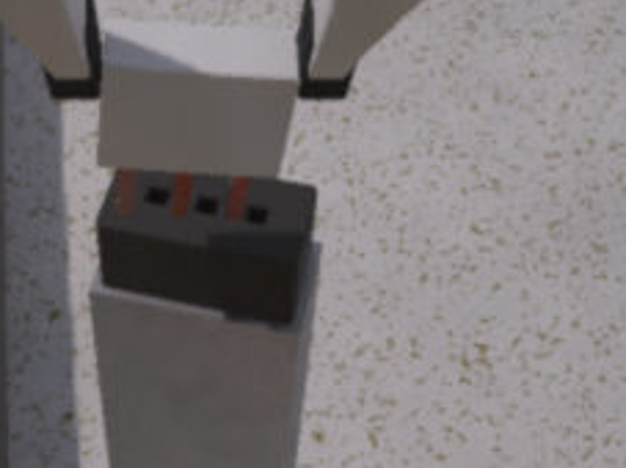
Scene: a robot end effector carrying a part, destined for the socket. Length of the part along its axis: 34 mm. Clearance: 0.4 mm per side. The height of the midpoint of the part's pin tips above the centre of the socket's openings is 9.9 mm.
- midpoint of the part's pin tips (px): (178, 210)
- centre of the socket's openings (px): (207, 204)
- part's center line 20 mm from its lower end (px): (191, 119)
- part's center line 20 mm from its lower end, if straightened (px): (176, 116)
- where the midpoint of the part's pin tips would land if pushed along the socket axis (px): (179, 252)

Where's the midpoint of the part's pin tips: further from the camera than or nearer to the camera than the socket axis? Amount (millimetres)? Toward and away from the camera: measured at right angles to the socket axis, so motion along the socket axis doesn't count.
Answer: 10 mm nearer

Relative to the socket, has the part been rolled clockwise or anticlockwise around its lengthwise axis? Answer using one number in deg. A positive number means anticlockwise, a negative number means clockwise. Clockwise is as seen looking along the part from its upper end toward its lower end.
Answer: 15

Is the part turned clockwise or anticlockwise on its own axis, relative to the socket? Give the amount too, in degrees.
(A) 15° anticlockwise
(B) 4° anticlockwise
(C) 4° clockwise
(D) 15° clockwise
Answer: A

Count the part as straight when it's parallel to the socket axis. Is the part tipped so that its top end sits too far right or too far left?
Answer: right

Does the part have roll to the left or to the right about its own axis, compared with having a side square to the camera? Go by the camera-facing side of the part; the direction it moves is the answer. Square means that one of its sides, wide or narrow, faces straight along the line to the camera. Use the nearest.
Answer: right
